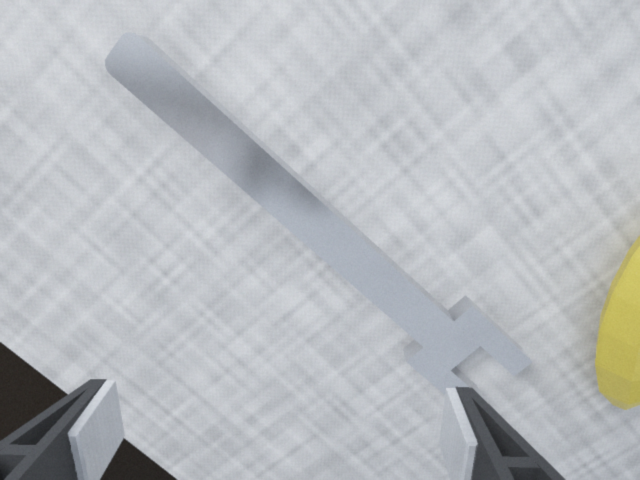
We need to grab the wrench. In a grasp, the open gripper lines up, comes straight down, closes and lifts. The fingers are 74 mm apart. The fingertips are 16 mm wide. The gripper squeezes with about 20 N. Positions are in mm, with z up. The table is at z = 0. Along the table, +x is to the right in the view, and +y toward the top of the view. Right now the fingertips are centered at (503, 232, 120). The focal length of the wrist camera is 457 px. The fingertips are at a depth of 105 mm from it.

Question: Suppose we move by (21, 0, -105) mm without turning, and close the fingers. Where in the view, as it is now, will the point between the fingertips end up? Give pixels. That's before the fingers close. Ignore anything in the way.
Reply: (352, 250)

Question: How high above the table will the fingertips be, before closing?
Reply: 14 mm

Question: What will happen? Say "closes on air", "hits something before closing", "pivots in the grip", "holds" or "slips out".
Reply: closes on air

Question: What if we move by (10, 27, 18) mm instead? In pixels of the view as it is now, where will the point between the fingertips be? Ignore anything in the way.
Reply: (325, 358)

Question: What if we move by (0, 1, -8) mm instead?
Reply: (283, 386)
